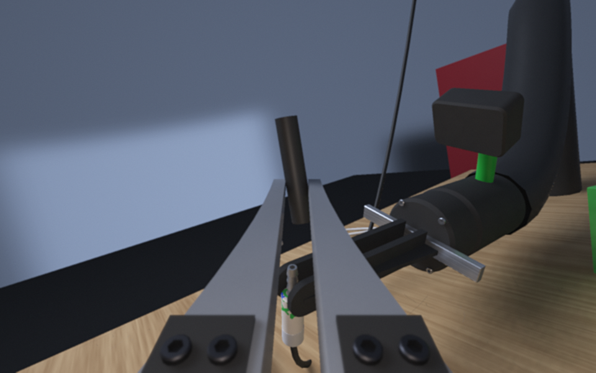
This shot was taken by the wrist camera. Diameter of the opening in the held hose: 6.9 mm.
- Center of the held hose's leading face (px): (302,221)
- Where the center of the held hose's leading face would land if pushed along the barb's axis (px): (302,268)
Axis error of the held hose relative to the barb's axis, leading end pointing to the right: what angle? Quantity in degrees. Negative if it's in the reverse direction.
9
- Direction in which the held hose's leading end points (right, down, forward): [0.16, 0.97, 0.16]
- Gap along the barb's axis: 30 mm
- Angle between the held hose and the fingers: 104°
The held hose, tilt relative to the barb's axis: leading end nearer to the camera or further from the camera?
Nearer
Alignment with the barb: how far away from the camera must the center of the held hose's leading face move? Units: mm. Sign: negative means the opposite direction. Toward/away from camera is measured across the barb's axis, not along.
1
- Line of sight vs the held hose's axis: 74°
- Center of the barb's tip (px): (292,267)
